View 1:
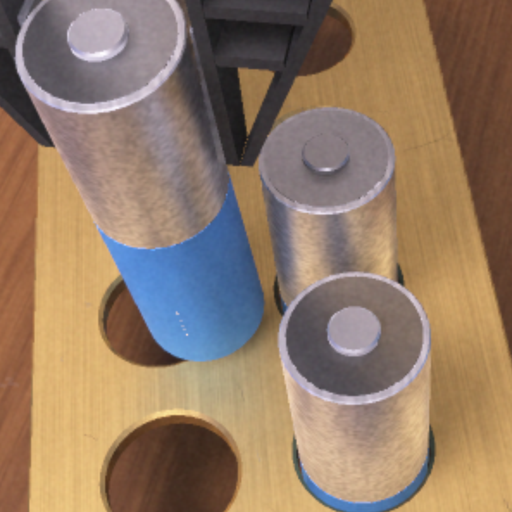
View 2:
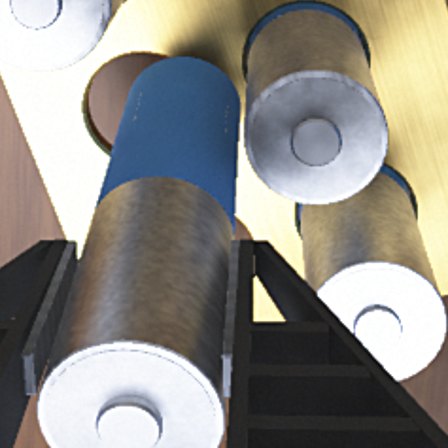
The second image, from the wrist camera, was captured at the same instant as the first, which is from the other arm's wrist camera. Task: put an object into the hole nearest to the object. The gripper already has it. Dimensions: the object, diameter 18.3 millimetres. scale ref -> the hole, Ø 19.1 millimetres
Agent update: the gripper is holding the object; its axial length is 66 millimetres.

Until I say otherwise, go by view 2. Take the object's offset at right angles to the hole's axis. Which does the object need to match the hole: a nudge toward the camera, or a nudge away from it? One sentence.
It needs a nudge away from the camera.
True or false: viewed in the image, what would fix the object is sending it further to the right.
False
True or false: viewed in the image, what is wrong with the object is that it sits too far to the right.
True
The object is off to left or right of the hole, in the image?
Right
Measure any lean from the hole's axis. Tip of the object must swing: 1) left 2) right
2
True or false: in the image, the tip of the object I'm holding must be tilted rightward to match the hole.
True
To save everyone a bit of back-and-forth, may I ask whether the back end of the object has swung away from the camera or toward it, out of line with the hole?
Away
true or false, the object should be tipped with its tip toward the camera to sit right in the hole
false
